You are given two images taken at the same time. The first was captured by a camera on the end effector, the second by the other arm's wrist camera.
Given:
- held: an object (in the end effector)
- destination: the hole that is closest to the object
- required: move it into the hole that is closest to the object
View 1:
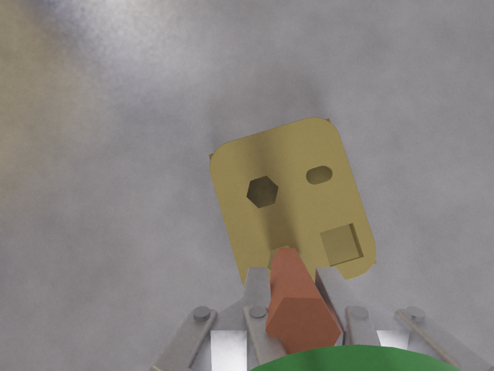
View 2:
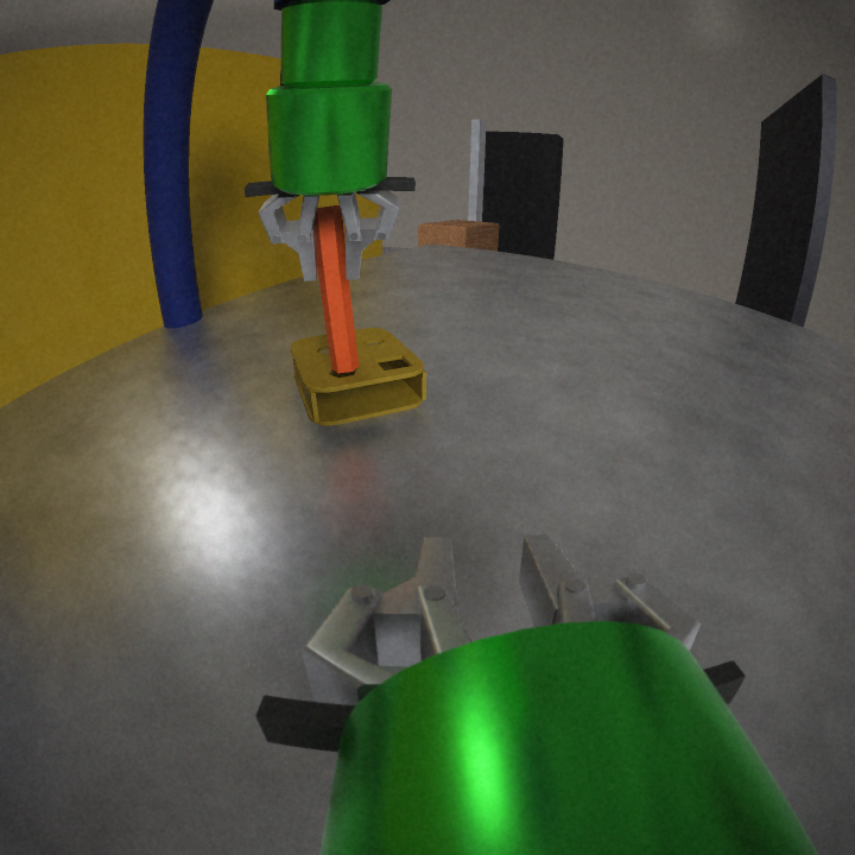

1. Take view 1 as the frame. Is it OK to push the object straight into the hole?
Not yet. Swing the object's tail end 4° right, pivoting on its tip. Roll it 17° counterclockwise, as seen from its tail end. Shift the object 2 mm left and 1 mm down in the image. Then push it straight in.
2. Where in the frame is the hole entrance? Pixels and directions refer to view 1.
[283, 261]
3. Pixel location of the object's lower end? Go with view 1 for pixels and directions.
[287, 261]
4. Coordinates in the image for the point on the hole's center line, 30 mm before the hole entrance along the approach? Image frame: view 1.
[289, 273]
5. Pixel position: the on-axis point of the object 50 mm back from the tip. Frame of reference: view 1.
[291, 281]
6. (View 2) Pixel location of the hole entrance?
[343, 371]
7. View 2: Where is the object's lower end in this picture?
[345, 367]
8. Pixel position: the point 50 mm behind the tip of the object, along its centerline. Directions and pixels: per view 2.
[335, 293]
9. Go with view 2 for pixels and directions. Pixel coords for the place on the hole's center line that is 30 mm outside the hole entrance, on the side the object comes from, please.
[339, 327]
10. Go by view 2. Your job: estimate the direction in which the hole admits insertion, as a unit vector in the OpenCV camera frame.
[-0.02, 0.84, 0.54]
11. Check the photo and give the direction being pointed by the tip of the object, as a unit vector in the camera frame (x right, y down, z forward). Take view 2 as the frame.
[0.05, 0.85, 0.53]
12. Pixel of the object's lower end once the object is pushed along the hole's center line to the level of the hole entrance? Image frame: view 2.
[345, 370]
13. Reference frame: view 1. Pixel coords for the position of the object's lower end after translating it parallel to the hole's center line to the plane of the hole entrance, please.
[286, 260]
